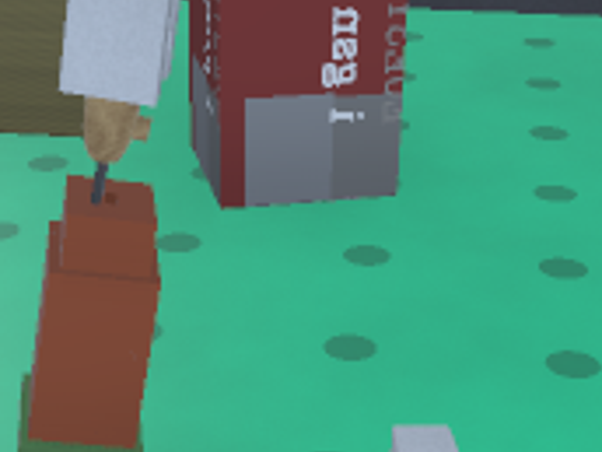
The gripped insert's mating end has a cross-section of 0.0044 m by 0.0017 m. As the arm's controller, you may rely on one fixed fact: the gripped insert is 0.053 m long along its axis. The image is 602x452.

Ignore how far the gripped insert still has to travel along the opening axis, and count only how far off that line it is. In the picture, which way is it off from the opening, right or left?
left
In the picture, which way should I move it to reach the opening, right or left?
right
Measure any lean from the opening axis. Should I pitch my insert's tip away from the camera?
No.
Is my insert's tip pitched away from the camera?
Yes.
